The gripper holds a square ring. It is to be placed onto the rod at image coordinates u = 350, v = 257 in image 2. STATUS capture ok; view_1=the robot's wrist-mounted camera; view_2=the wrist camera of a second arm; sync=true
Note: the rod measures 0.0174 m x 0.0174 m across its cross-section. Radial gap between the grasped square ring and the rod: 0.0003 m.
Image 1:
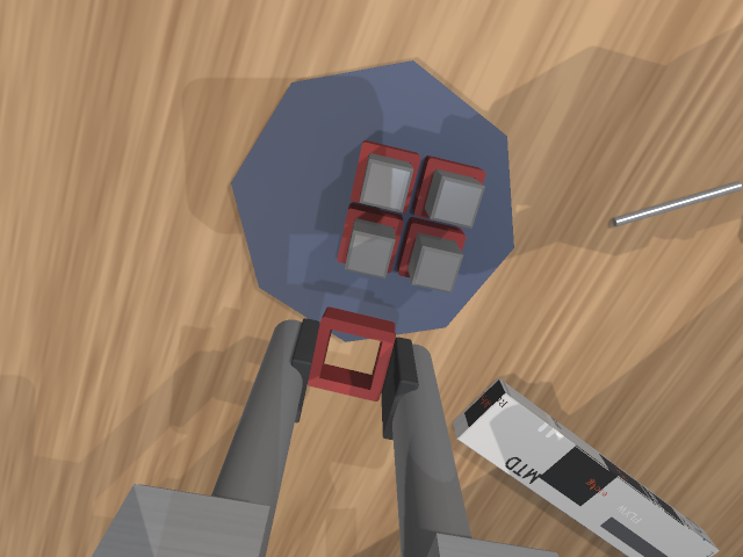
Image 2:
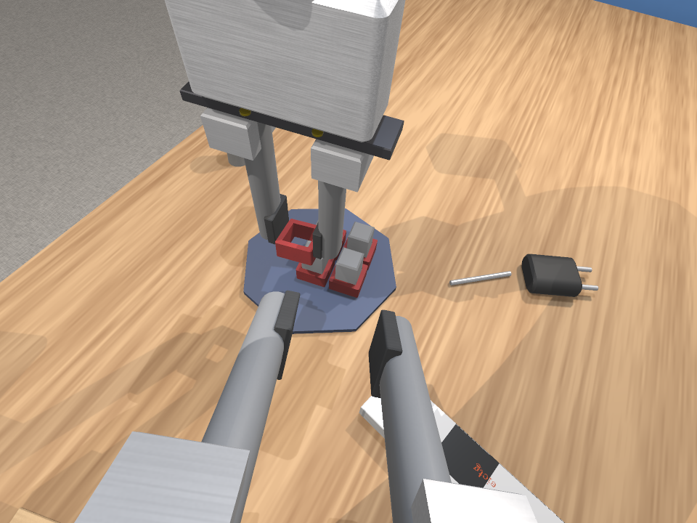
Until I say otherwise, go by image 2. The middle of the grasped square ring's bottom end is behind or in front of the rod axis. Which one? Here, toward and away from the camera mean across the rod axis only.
In front

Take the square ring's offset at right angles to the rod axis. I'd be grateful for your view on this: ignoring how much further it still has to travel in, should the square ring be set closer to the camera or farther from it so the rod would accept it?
farther

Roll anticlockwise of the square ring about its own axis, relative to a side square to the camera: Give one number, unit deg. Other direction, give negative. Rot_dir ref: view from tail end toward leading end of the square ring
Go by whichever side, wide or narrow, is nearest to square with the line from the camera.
-26

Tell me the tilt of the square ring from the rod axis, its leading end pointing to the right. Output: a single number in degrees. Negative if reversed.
1

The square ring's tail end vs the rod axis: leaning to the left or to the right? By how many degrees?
1° left

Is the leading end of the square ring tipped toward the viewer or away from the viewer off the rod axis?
Toward

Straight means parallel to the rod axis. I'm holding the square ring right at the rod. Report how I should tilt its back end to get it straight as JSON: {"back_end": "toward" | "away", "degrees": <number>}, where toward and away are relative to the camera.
{"back_end": "toward", "degrees": 8}
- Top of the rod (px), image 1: [437, 271]
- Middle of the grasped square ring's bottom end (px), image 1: [353, 346]
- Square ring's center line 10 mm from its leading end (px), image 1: [351, 357]
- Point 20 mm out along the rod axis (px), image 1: [444, 289]
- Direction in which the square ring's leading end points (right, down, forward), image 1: [0.04, -0.21, 0.98]
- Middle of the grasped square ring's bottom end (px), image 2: [301, 248]
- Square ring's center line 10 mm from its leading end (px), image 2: [300, 237]
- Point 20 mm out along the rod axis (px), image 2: [351, 242]
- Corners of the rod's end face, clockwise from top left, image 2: [344, 247], [362, 253], [356, 268], [337, 262]
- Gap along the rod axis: 3.1 cm
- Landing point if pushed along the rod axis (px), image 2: [303, 272]
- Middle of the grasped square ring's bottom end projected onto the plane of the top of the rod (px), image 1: [356, 311]

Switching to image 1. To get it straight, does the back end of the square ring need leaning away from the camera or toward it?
Away from the camera

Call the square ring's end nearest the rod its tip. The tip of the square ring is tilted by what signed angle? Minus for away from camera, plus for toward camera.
-8°
